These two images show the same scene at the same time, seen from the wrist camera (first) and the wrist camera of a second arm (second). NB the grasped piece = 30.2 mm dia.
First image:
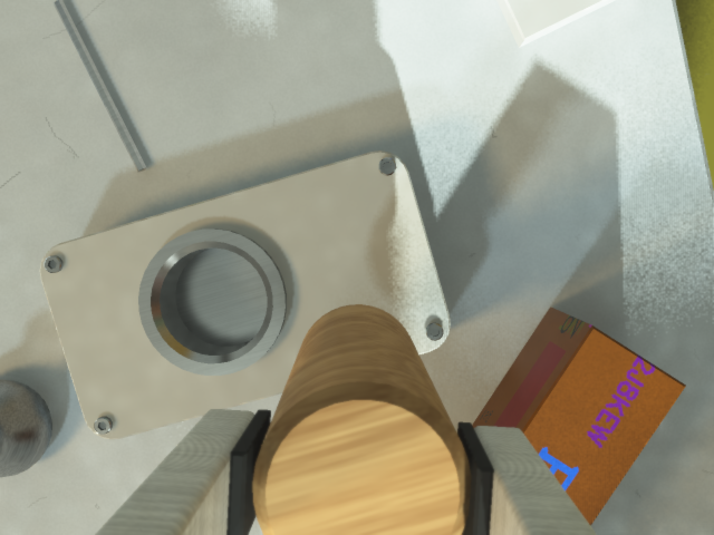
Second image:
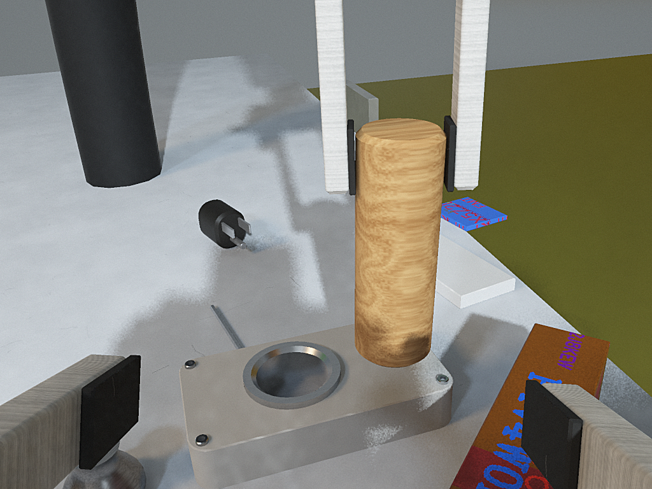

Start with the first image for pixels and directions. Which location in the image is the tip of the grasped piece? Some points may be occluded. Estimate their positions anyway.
(357, 361)
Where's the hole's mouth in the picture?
(211, 302)
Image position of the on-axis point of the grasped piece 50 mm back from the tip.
(359, 414)
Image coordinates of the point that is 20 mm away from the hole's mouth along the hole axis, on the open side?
(193, 310)
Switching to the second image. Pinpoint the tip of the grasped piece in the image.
(392, 346)
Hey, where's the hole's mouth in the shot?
(291, 370)
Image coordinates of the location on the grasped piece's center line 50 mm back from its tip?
(396, 234)
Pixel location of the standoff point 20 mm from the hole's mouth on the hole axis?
(288, 331)
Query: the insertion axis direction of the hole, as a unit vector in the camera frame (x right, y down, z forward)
[0.05, 0.90, 0.44]
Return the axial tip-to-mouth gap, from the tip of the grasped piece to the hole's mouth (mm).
19.2 mm
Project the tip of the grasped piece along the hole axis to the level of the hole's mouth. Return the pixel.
(392, 384)
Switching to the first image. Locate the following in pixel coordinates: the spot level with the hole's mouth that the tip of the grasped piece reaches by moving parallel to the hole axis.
(359, 348)
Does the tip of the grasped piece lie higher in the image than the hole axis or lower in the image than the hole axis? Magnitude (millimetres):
lower, 13.1 mm
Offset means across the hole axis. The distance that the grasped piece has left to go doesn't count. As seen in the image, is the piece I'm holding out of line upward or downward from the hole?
downward
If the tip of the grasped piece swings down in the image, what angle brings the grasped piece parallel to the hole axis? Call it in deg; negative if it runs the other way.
1.0
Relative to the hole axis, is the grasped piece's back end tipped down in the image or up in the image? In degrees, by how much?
down, 1.0°
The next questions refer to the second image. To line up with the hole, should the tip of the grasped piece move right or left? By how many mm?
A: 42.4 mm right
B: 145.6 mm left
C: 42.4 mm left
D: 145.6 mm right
C
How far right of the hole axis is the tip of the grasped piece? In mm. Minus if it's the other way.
42.4
